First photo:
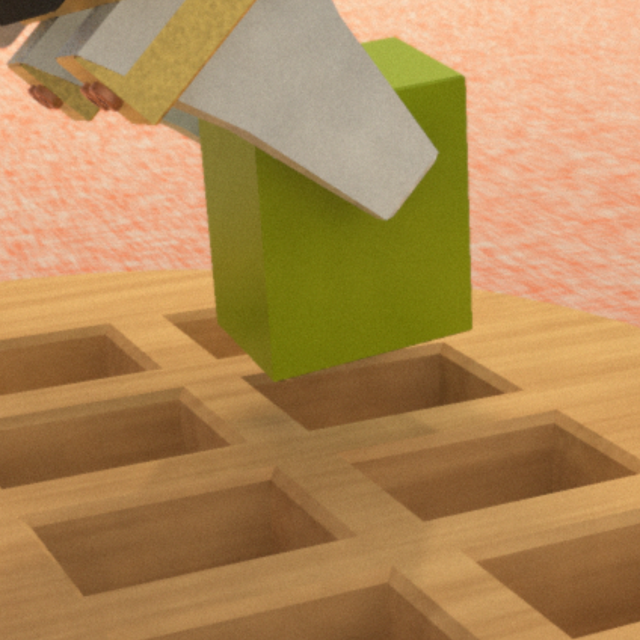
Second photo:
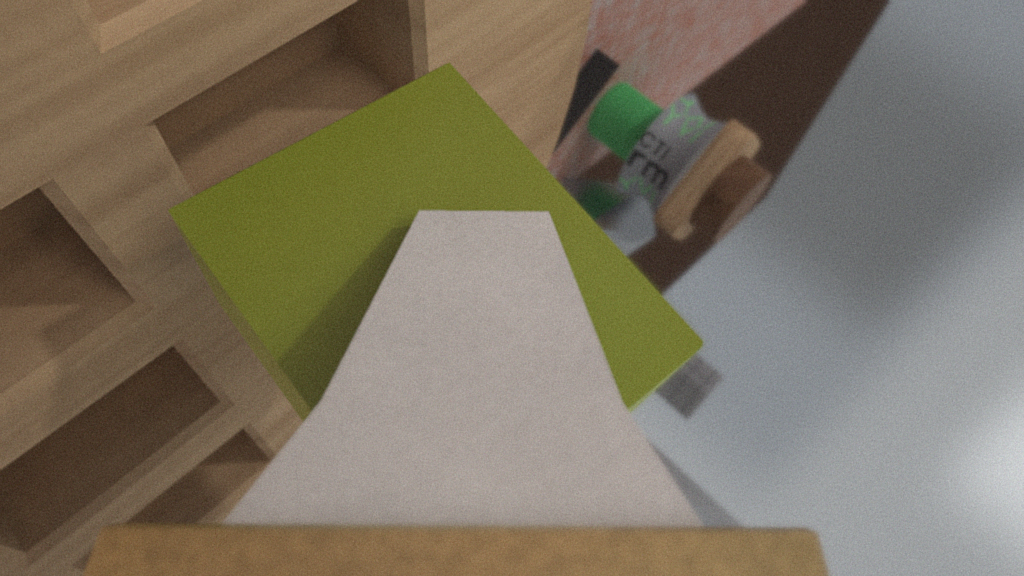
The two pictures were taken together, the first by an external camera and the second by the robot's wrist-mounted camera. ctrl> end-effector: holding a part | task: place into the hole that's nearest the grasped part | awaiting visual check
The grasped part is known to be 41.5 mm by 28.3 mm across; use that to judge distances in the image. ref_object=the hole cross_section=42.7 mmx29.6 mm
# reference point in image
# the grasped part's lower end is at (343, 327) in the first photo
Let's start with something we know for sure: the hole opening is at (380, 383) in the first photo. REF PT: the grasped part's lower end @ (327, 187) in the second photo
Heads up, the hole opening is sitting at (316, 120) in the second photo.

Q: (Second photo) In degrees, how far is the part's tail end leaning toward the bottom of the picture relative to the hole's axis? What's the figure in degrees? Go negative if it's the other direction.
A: 7
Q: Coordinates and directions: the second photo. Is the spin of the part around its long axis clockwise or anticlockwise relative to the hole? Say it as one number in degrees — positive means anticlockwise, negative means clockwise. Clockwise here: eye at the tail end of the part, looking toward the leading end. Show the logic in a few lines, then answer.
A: Across its leading end, its midline runs from (198, 260) to (440, 125)
Matched to the hole, that would run from (199, 261) to (440, 123)
So it's rolled about 1° clockwise
Final answer: -1
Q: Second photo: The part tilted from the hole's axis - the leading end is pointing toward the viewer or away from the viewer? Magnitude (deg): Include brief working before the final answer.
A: If it were straight, the part would be seen about 57° from end-on
It's seen about 61° from end-on
Its tail end leans 61 - 57 = 4° away from the viewer, so its leading end points toward the viewer
Final answer: toward, 4°
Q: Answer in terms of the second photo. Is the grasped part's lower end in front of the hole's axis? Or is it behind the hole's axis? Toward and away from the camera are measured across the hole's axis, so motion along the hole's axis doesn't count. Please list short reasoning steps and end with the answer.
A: The second photo: leading end at (327, 187), hole at (316, 120)
The first photo: leading end at (343, 327), hole at (380, 383)
Let g be the gap along the axis, d the offset away from the second photo's camera, and s the offset downward in the second photo
s ≈ 6.3 mm
In the second photo it looks 7.4 mm out along the axis: 0.8 g + 0.6 d - 0.02 s = 7.4
In the first photo it looks 10.8 mm out along the axis: 0.94 g - 0.23 d - 0.25 s = 10.8
Solving: g = 12.2 mm, d = -3.8 mm
Final answer: in front
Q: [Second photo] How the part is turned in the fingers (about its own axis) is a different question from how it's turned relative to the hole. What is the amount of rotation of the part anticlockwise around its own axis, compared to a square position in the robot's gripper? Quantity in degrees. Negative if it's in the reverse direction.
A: 5
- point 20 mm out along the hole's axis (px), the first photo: (379, 286)
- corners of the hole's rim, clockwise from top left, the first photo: (251, 378), (439, 345), (512, 388), (313, 426)
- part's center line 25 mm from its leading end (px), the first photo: (336, 209)
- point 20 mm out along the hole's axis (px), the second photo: (401, 197)
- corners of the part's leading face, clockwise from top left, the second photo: (170, 207), (445, 63), (436, 174), (220, 300)
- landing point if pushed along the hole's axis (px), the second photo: (276, 139)
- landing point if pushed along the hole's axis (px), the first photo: (344, 387)
